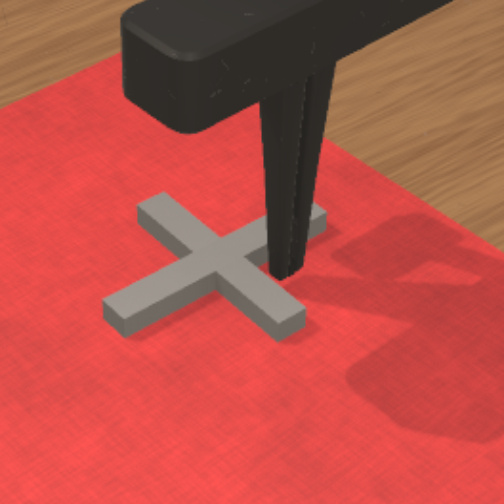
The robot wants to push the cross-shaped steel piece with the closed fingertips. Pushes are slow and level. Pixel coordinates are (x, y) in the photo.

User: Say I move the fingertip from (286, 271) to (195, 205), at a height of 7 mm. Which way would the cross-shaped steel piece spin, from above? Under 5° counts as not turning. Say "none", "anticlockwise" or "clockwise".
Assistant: anticlockwise

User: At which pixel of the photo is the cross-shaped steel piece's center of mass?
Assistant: (218, 263)

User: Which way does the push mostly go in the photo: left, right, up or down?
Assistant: left
